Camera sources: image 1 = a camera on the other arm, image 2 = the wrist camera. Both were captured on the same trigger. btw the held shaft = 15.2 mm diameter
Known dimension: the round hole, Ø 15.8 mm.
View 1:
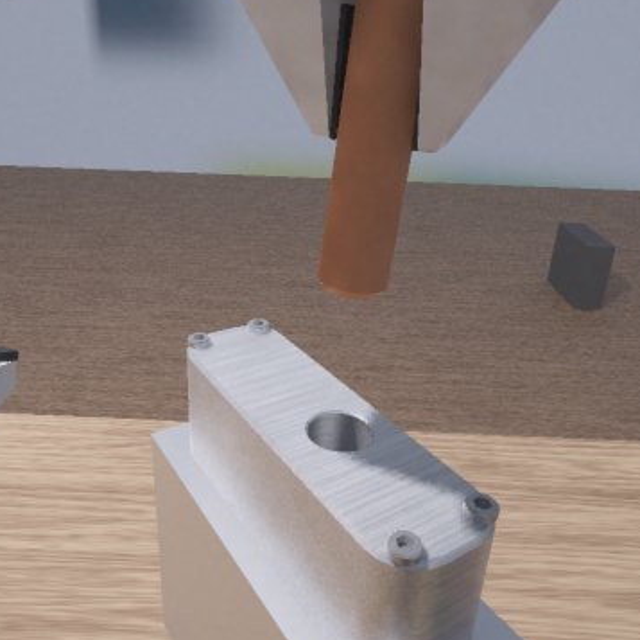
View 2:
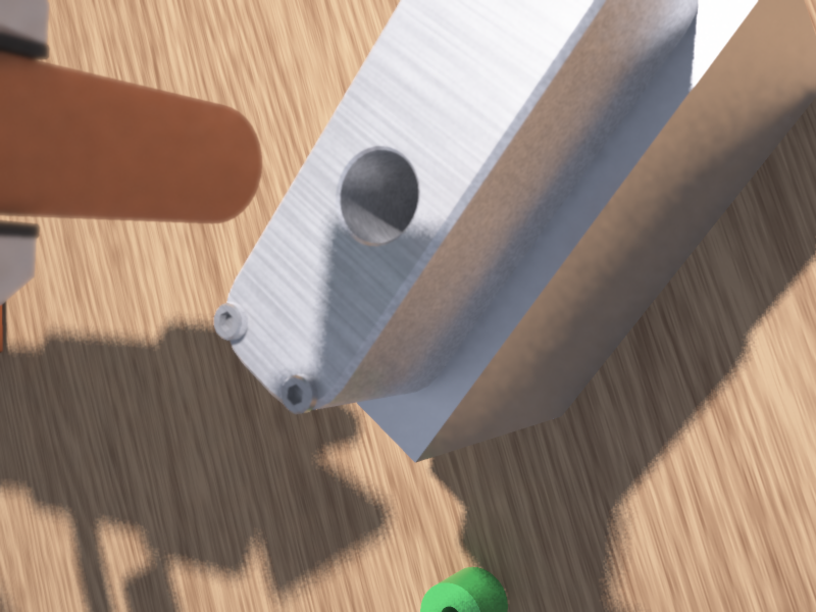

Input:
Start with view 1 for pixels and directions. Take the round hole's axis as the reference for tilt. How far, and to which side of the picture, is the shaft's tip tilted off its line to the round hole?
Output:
4° to the left

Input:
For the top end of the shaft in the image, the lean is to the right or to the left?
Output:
right

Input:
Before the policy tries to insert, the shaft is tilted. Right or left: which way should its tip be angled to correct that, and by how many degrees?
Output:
Right, 4 degrees

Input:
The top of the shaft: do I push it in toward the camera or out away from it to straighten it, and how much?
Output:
In toward the camera, 3 degrees

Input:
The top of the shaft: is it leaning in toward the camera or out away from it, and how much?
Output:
Out away from the camera, 3 degrees
